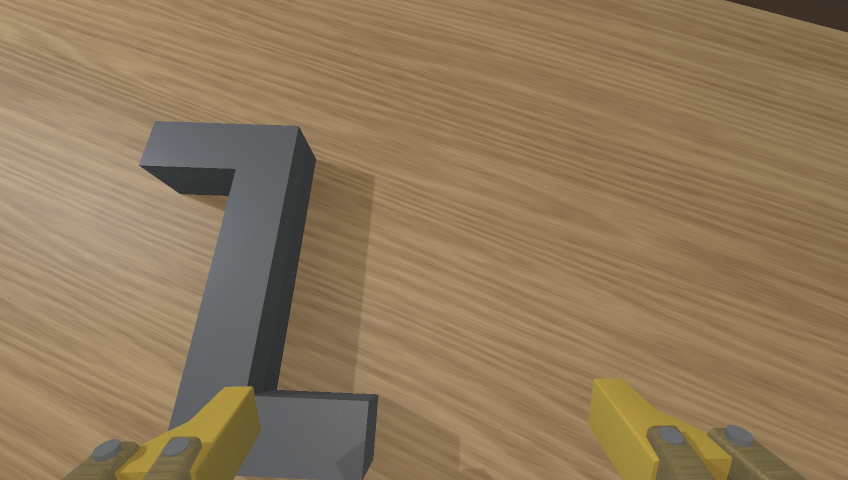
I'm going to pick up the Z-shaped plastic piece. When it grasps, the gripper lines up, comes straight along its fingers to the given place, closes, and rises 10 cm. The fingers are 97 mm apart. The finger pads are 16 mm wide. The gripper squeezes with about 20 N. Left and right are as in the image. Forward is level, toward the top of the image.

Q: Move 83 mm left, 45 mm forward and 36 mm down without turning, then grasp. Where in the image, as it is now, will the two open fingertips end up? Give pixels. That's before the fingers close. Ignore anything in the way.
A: (122, 283) and (345, 279)

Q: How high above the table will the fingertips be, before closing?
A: 18 mm

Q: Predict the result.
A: It's held firmly, and lifts cleanly.

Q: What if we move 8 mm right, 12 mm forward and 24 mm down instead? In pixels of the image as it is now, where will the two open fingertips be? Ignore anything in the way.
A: (313, 365) and (576, 359)

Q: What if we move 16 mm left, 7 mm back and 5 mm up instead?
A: (185, 440) and (545, 431)
